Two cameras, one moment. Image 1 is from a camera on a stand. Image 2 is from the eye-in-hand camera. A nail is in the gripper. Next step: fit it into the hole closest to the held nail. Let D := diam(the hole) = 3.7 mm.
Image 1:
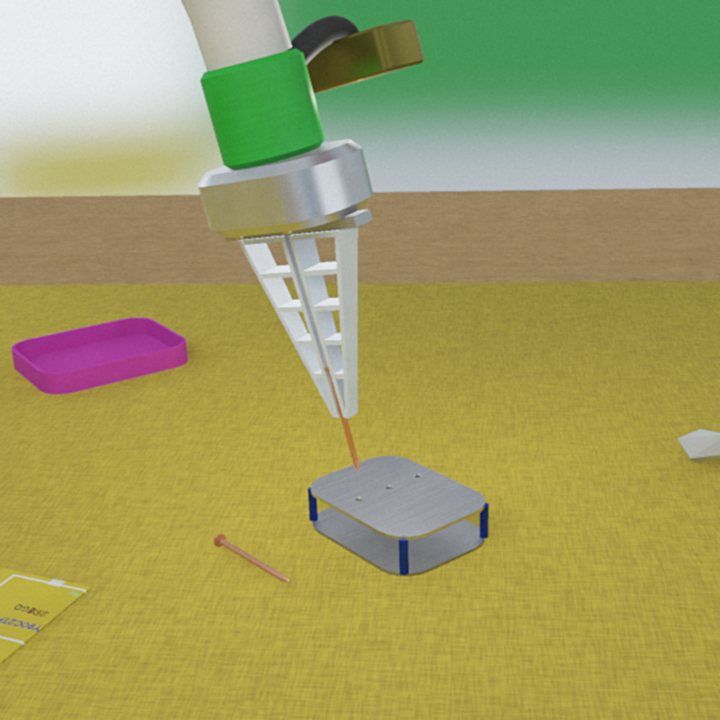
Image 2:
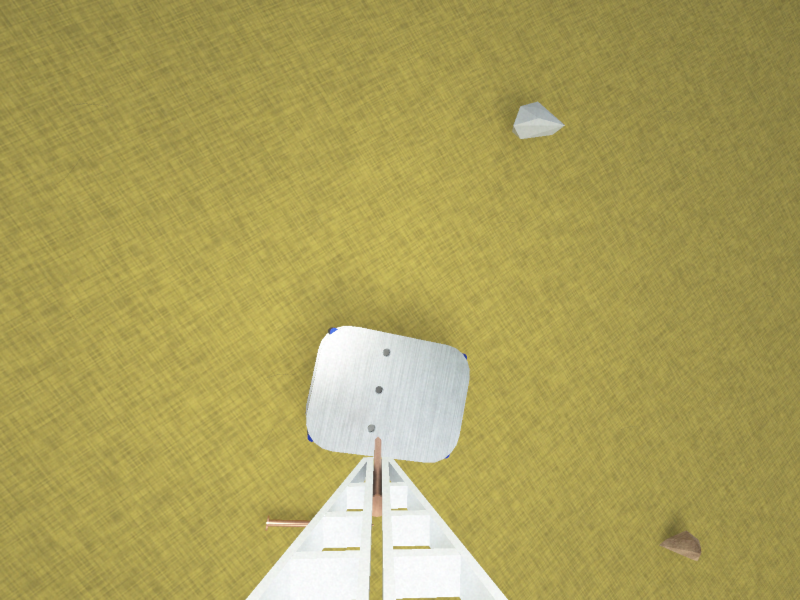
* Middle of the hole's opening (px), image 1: (358, 499)
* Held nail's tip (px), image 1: (358, 472)
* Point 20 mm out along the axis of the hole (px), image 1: (357, 465)
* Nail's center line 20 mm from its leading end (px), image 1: (349, 438)
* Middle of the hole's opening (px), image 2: (371, 428)
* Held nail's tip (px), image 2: (378, 437)
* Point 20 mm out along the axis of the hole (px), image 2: (378, 439)
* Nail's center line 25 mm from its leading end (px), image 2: (377, 459)
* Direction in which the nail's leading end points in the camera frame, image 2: [-0.05, -0.04, 1.00]
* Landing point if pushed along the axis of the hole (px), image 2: (372, 428)
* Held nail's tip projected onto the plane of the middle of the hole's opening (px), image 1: (359, 499)
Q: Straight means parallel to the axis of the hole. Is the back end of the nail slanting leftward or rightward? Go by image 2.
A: It slants leftward.
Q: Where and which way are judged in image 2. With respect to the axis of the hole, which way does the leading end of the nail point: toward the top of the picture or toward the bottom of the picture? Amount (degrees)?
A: 5° up
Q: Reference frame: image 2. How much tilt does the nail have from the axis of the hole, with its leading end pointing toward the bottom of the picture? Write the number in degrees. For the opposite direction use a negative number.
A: -5
